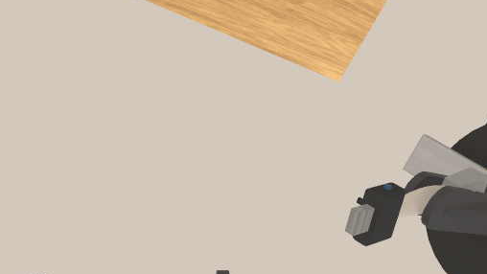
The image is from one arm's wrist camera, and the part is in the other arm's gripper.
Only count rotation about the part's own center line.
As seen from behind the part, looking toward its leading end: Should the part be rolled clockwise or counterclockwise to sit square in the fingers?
counterclockwise
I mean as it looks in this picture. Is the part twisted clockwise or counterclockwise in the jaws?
counterclockwise
